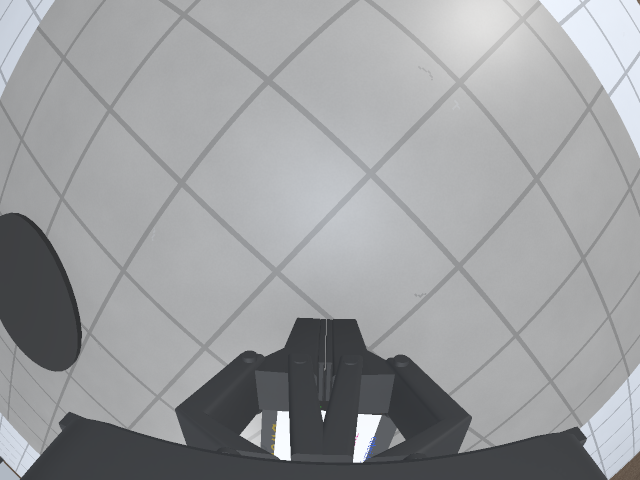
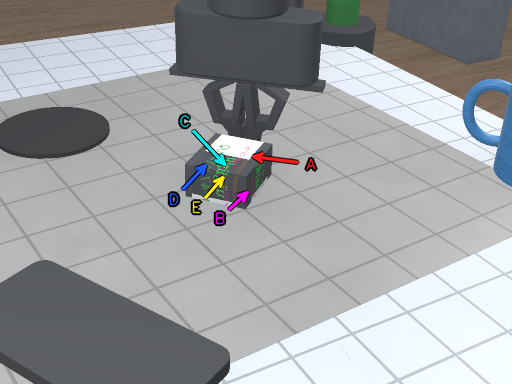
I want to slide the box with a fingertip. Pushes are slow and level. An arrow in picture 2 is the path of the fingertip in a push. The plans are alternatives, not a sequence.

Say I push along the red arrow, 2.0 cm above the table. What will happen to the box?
It slides, and turns counterclockwise by about 25° (seen from above).

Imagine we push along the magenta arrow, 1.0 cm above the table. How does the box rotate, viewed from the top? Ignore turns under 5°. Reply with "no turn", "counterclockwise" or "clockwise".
counterclockwise

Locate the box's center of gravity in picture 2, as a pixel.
(229, 169)
